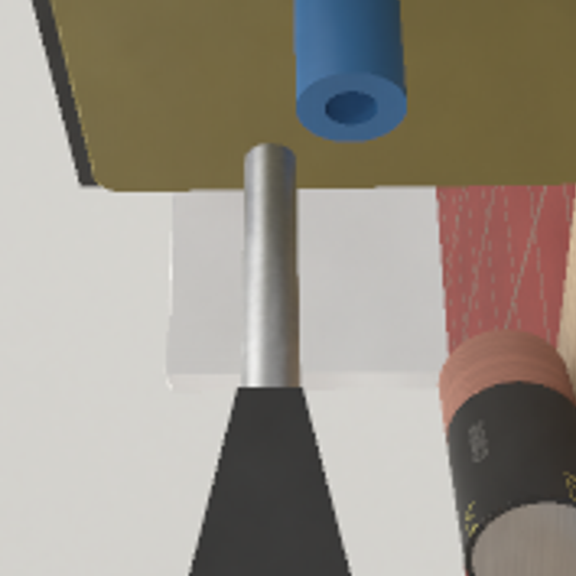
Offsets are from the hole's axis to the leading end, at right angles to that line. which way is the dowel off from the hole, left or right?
left
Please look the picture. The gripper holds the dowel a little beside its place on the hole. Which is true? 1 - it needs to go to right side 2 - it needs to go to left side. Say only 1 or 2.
1
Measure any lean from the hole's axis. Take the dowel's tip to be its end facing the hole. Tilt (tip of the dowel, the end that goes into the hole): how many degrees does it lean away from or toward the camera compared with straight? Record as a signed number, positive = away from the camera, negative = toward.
4°
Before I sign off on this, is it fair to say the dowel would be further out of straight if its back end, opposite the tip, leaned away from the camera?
No
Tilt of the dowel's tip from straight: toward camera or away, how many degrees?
Away, 4°
